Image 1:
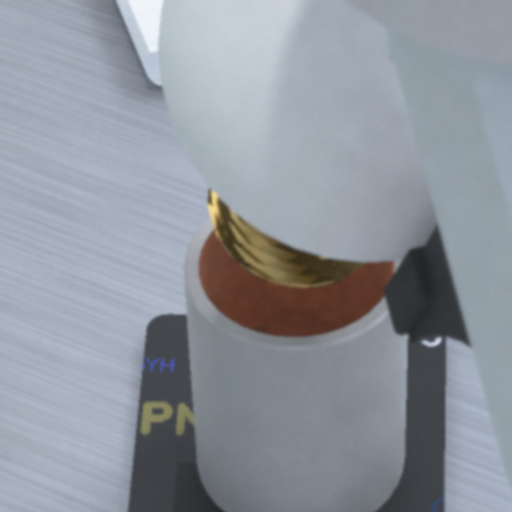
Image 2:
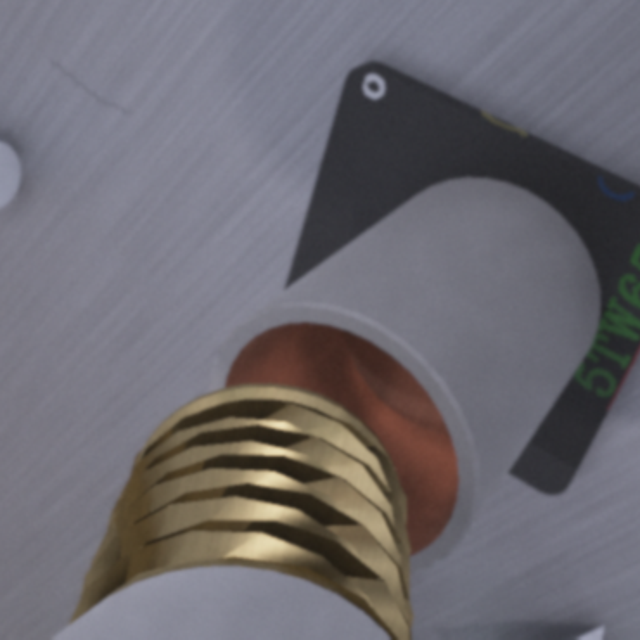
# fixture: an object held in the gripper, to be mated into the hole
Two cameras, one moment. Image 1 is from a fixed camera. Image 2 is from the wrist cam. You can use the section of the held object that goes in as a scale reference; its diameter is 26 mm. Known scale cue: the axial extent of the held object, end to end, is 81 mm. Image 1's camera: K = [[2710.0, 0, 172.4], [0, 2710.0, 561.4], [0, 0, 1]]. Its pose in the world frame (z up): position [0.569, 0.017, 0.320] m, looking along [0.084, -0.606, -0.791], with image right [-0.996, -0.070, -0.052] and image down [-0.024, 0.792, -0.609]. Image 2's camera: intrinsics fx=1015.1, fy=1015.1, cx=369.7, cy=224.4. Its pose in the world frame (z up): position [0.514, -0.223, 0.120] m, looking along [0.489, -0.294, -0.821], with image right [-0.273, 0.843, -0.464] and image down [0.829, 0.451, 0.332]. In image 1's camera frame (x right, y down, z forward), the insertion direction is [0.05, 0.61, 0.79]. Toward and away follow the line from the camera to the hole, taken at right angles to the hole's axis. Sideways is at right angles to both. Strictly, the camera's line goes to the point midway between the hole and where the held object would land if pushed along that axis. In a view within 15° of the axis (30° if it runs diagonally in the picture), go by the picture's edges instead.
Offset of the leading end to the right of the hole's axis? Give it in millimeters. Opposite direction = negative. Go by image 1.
0.5
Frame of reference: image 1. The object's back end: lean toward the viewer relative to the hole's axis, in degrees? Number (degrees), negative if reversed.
27
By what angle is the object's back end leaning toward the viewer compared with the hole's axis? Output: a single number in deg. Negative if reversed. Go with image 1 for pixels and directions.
27
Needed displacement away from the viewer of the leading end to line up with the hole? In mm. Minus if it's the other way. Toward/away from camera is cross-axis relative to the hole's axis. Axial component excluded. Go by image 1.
-0.9
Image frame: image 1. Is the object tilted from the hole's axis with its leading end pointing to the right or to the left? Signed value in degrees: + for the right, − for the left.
-9
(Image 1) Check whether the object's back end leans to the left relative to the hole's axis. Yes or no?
No
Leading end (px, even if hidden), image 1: x=298, y=202
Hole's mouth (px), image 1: x=296, y=264
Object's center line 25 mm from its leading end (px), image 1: x=328, y=139
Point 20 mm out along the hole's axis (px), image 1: x=293, y=160
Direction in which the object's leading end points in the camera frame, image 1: [-0.11, 0.19, 0.98]
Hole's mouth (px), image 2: x=334, y=445
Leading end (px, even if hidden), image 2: x=266, y=499
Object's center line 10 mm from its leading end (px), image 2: x=255, y=570
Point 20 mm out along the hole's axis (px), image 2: x=218, y=565
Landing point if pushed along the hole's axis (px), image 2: x=327, y=438
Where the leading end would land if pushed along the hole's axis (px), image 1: x=299, y=259
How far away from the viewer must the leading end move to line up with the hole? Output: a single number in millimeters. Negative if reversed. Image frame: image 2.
0.1
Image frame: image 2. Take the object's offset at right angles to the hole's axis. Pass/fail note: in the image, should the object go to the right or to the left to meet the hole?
To the right
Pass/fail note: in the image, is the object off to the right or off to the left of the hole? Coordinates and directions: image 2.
Off to the left
